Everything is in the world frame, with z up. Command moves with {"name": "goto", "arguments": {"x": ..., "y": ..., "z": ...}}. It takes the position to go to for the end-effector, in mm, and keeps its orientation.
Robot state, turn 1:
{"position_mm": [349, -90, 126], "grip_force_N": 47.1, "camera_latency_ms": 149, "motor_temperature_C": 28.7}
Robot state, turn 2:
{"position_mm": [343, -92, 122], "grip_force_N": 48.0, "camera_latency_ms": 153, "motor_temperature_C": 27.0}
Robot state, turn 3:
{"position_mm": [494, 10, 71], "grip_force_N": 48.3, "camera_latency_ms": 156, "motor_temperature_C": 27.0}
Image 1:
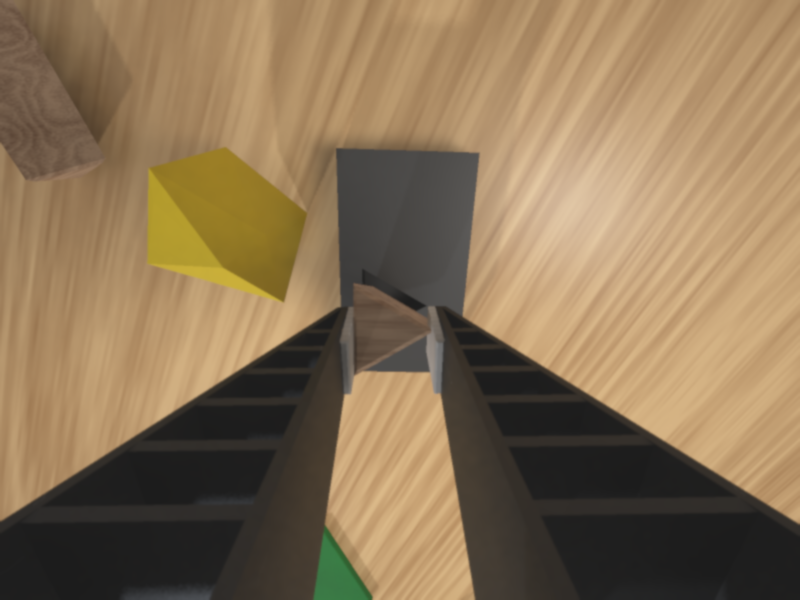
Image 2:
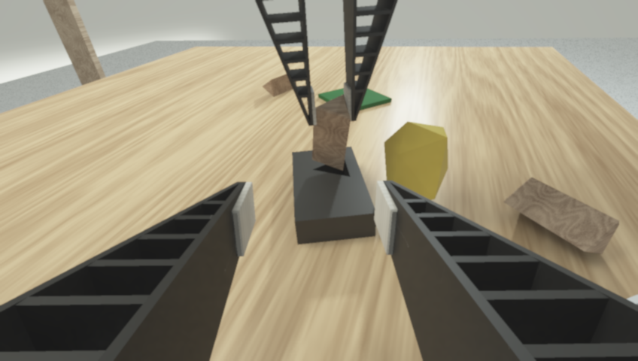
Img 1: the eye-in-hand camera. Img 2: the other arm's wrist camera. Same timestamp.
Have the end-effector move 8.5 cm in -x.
{"name": "goto", "arguments": {"x": 409, "y": 10, "z": 71}}

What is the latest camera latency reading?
156 ms
